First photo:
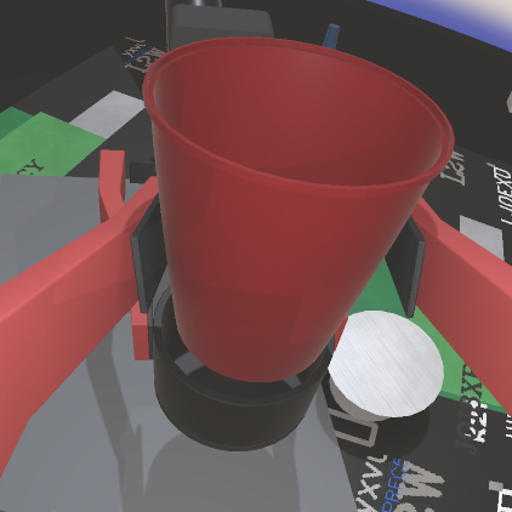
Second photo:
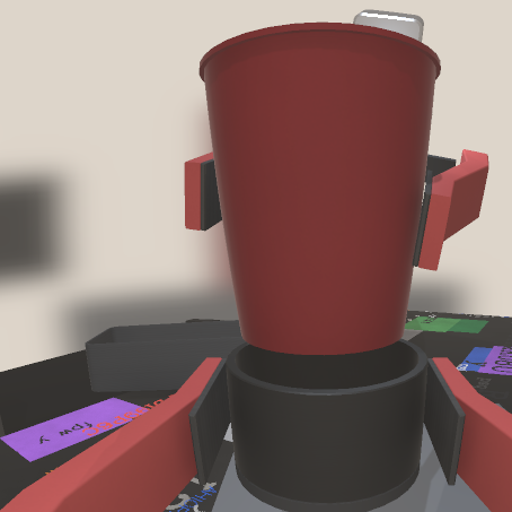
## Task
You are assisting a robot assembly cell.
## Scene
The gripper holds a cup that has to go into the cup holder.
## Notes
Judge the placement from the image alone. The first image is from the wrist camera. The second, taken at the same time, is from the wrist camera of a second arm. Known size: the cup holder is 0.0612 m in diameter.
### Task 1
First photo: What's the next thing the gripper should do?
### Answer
It's lined up and straight, so slide it straight in.
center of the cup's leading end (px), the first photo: [252, 316]
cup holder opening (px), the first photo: [245, 325]
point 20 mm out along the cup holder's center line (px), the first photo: [252, 289]
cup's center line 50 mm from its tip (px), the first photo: [277, 208]
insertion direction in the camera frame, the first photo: [-0.16, 0.84, 0.52]
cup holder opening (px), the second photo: [326, 354]
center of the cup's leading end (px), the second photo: [322, 330]
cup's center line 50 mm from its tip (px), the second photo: [320, 177]
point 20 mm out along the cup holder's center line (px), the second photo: [326, 295]
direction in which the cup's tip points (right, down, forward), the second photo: [0.01, 0.97, 0.24]
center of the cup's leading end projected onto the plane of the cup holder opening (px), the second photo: [322, 352]
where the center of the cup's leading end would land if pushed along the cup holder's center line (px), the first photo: [250, 329]
